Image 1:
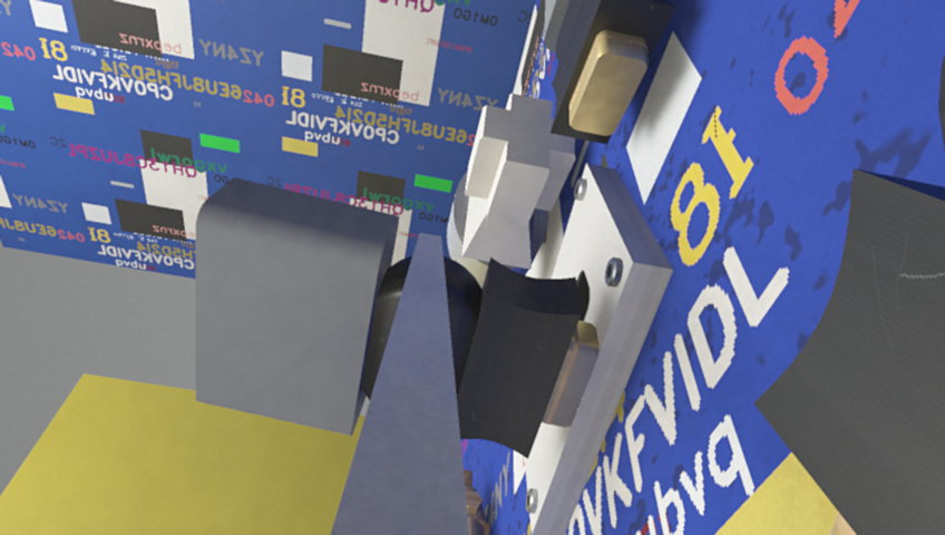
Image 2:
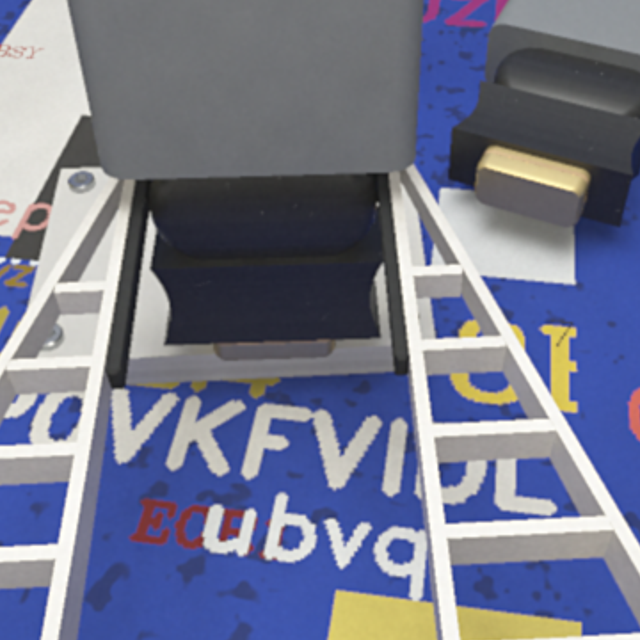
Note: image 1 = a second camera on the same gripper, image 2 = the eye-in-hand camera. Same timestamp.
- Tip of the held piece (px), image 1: [582, 377]
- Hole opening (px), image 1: [571, 325]
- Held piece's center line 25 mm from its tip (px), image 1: [468, 350]
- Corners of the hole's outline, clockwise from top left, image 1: [581, 266], [591, 297], [561, 384], [554, 349]
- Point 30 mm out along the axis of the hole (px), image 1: [450, 304]
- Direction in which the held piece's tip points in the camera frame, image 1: [0.97, 0.23, 0.03]
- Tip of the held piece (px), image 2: [275, 338]
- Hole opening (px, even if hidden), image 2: [273, 262]
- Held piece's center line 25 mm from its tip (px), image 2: [267, 236]
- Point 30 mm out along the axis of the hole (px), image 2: [261, 148]
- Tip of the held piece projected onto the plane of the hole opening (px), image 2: [275, 341]
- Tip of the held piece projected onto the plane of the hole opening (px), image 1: [585, 377]
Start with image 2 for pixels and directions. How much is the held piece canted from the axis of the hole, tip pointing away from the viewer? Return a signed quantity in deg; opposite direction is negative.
-4.5
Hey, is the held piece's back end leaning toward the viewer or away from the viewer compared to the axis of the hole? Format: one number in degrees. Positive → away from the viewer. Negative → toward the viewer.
4.5
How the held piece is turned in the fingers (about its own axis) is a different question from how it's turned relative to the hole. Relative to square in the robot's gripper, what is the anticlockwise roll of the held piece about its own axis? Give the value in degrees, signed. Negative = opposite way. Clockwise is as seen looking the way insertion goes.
-0.1
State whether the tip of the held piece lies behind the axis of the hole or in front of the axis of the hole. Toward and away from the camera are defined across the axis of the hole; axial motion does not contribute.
In front
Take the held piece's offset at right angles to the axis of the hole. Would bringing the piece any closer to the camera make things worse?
Yes
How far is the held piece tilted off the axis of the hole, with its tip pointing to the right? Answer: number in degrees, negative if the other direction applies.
-1.5
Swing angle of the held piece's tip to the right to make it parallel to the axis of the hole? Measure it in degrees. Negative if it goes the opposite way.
1.5
